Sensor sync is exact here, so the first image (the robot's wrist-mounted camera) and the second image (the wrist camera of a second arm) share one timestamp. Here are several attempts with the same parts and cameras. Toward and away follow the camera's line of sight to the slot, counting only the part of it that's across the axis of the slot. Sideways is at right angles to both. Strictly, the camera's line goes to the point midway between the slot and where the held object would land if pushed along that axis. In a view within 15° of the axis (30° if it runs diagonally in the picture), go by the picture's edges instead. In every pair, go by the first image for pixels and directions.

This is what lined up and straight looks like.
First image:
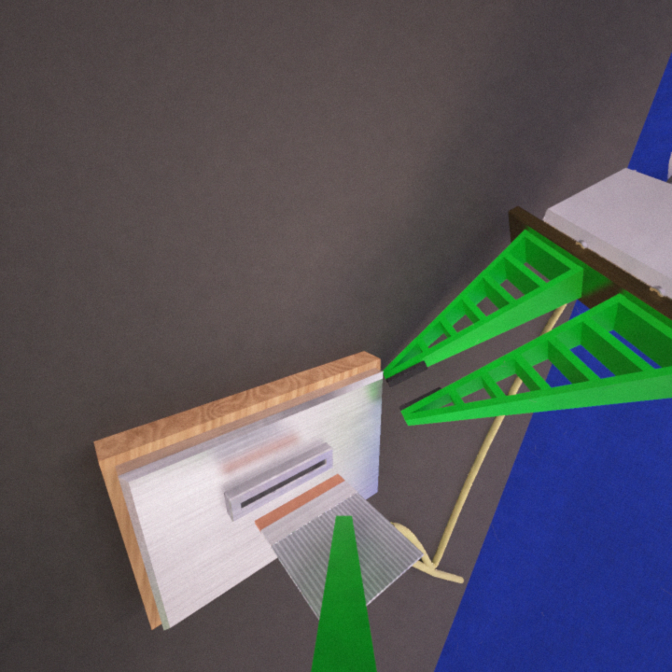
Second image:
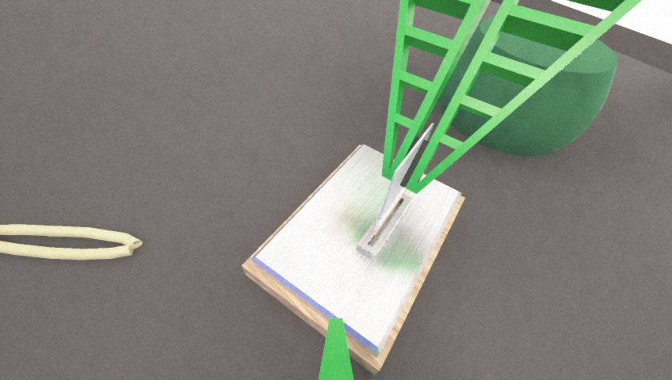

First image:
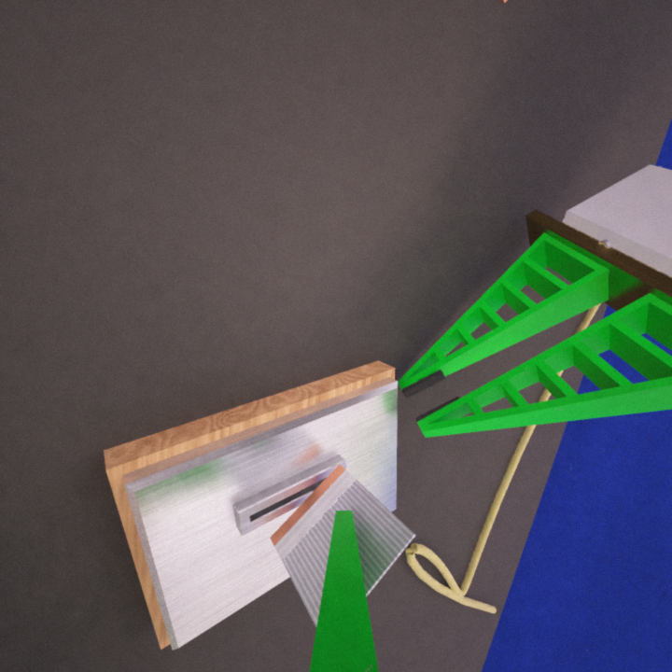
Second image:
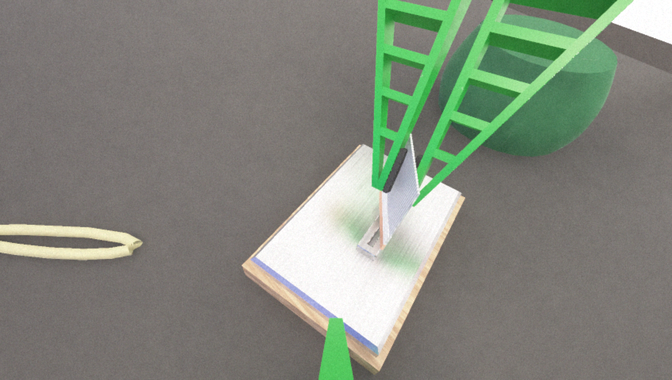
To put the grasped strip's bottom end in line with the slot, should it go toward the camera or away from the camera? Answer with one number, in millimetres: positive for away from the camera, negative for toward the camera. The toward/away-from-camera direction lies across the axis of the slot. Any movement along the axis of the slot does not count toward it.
-3.1
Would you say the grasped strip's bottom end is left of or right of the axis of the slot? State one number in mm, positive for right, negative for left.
+1.2
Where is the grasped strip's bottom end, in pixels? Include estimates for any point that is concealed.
(307, 500)
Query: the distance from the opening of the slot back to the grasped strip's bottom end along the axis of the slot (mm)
1.2 mm
